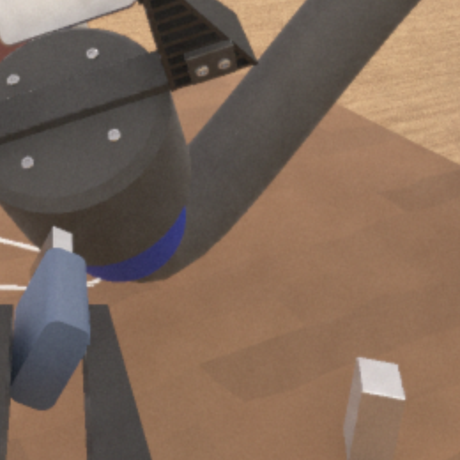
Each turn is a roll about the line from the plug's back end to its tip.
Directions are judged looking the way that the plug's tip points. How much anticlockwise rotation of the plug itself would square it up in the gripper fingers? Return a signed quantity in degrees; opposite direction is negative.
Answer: 25

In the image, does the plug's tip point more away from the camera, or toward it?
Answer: Away

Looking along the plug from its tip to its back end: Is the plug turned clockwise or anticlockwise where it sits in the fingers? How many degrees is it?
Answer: Anticlockwise, 25°
